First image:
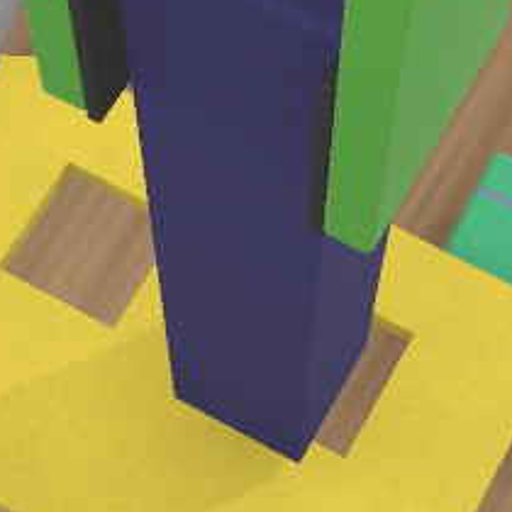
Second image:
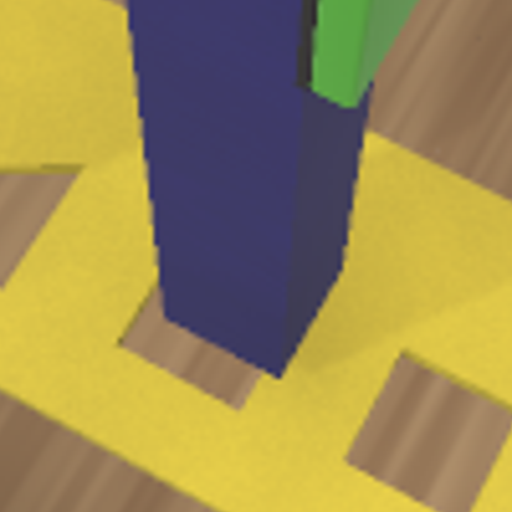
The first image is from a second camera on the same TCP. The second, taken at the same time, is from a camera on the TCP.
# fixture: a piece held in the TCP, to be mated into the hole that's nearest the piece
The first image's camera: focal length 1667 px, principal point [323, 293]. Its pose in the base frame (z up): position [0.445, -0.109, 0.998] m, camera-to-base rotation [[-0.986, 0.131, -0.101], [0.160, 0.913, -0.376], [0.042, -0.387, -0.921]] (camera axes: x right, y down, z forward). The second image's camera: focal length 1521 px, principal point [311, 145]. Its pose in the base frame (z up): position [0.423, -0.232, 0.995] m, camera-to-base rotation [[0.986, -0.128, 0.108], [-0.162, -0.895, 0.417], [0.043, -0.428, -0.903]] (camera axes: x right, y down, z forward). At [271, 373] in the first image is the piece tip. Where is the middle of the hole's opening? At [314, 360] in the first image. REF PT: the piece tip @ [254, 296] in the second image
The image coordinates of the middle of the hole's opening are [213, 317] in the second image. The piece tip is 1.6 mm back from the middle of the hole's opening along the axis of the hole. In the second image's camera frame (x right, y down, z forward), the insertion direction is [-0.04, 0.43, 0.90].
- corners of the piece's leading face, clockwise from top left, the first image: [246, 290], [358, 349], [296, 458], [182, 396]
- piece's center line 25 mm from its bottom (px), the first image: [274, 291]
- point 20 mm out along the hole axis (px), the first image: [321, 291]
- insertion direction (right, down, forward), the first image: [-0.04, 0.39, 0.92]
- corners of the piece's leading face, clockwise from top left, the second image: [231, 221], [335, 274], [277, 375], [170, 318]
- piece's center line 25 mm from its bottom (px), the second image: [256, 208]
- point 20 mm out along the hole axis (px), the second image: [210, 256]
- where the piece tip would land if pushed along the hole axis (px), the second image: [253, 300]
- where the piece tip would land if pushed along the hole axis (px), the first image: [271, 378]

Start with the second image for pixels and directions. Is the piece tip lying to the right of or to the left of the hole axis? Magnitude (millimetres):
5 mm right

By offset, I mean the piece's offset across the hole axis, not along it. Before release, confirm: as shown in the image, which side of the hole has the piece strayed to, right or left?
Right

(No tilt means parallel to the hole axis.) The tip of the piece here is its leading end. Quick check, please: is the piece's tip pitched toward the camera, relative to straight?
Yes

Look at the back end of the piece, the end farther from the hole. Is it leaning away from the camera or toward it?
Away

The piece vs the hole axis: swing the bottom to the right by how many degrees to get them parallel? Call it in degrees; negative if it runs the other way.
+0.1

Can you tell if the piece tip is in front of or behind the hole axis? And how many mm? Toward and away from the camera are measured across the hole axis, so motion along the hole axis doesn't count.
2 mm behind

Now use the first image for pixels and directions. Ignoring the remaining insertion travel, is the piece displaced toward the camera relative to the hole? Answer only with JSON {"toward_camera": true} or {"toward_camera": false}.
{"toward_camera": true}

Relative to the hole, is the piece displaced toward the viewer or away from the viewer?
Toward the viewer
